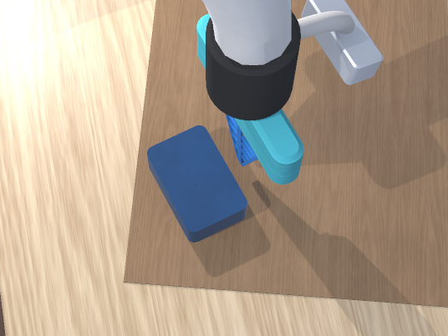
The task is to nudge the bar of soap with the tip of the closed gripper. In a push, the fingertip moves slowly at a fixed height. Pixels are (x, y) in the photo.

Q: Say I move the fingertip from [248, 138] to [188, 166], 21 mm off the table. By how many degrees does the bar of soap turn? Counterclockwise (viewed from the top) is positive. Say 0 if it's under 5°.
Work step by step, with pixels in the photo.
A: In the photo, it goes mostly left.
The center of mass is at [196, 183].
The push's line passes above the center of mass.
Pushing left, above the center of mass, turns it counterclockwise.
Answer: 18
